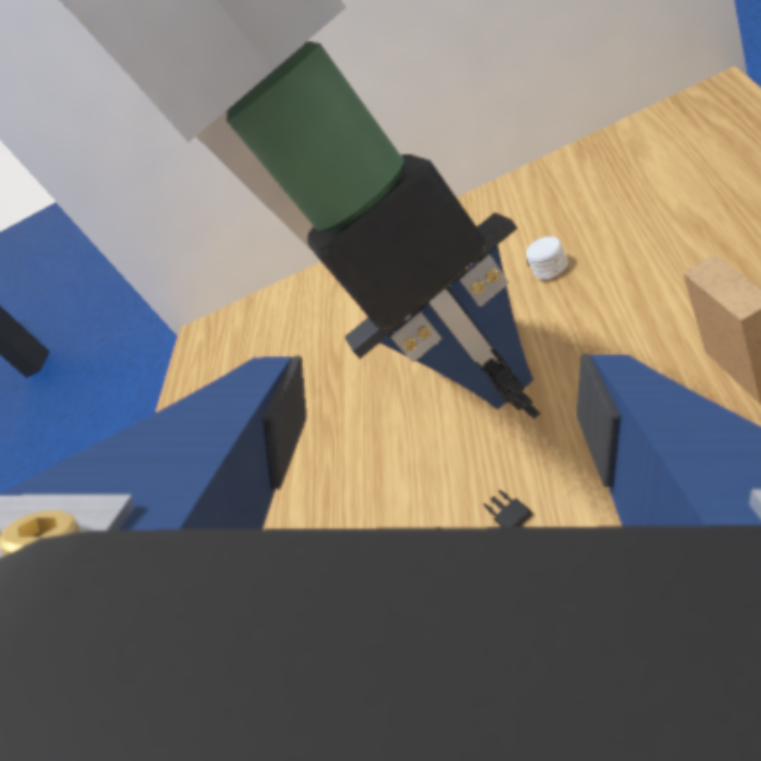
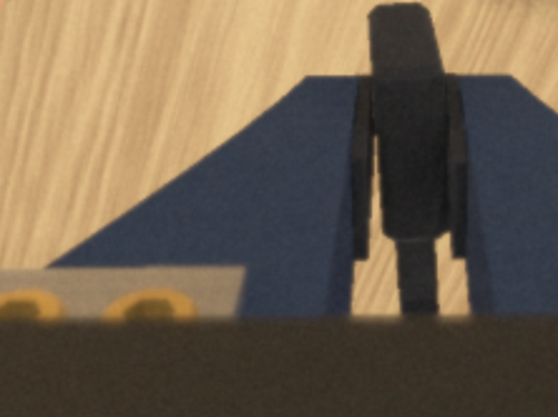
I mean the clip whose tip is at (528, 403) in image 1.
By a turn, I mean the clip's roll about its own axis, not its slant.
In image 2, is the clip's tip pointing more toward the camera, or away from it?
away
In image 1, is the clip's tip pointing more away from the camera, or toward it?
toward
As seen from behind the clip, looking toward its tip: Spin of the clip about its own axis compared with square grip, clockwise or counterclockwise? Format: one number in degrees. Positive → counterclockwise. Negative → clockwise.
3
